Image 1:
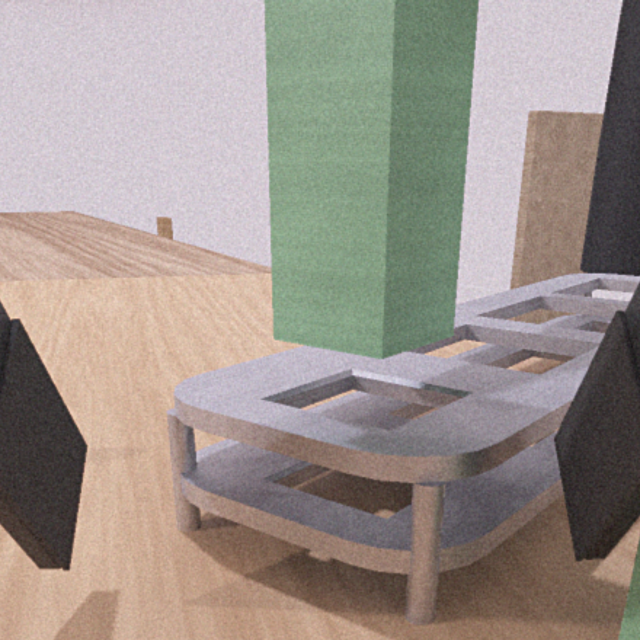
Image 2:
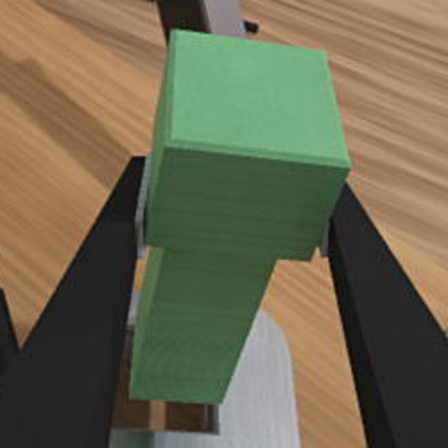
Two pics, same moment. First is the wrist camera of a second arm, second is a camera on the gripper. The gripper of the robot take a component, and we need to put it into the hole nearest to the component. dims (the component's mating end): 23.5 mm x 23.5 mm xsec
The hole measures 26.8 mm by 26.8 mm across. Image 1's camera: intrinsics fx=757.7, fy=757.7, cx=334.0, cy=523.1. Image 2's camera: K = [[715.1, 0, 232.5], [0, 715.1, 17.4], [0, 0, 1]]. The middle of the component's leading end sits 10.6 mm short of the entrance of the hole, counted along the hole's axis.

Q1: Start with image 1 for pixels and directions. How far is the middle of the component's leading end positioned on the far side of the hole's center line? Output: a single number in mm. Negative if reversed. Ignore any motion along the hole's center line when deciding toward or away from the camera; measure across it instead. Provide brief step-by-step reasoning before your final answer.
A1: Image 1: tip at (364, 337), hole at (368, 395)
Image 2: tip at (177, 356), hole at (166, 376)
Let g be the gap along the axis, d the offset away from image 1's camera, and s the offset to the right in image 1
s ≈ -1.1 mm
In image 1 it looks 10.4 mm out along the axis: 0.96 g + 0.28 d = 10.4
In image 2 it looks 1.3 mm across the axis (right is positive): 0.74 d - 0.67 s = 1.3
Solving: g = 10.6 mm, d = 0.8 mm
Answer: +0.8
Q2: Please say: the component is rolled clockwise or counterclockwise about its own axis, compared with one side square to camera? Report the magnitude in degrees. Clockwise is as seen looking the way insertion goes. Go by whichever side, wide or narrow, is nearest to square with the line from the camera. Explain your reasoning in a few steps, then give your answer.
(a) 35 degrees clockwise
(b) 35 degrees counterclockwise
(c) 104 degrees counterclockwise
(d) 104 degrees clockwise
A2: Across its tip, its midline runs from (314, 329) to (420, 347)
Square to the camera, that would run from (300, 336) to (429, 338)
So it's rolled about 35° clockwise
Answer: a
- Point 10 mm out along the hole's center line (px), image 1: (370, 342)
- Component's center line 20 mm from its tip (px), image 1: (367, 219)
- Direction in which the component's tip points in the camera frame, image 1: [-0.01, 0.90, 0.43]
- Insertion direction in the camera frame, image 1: [-0.01, 0.90, 0.43]
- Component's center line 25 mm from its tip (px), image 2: (193, 301)
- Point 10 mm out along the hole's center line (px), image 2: (171, 357)
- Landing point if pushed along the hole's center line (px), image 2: (171, 377)
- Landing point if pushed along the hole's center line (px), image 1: (363, 394)
